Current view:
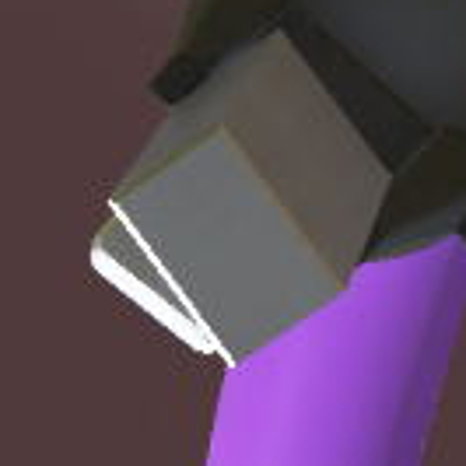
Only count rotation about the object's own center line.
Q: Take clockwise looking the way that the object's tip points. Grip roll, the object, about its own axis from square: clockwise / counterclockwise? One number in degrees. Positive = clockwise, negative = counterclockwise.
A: -12
